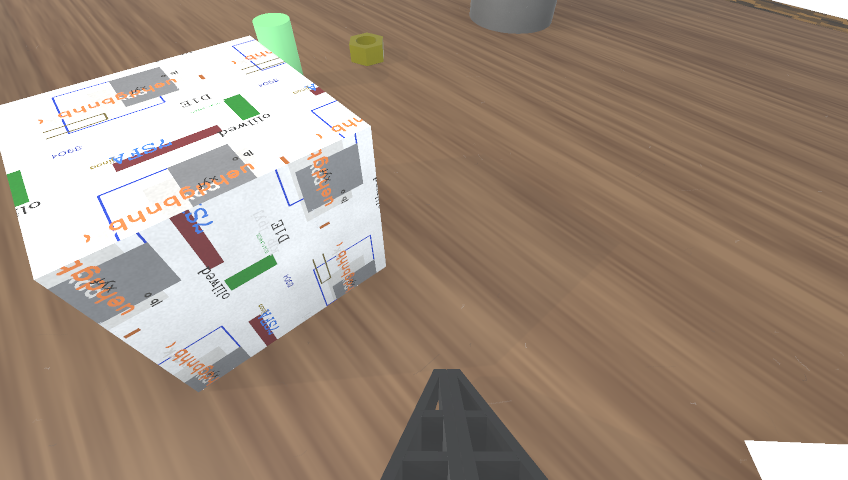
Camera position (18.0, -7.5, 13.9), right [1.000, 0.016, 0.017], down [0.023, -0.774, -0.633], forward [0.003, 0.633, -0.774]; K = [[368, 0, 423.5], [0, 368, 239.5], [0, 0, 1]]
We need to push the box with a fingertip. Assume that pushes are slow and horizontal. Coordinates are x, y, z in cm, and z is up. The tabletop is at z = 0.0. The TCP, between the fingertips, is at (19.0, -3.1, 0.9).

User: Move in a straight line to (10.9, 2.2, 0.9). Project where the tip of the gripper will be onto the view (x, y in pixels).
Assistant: (260, 253)

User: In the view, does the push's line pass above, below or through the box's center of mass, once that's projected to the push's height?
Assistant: Through it

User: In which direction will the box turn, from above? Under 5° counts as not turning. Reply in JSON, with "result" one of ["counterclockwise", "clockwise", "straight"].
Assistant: {"result": "straight"}
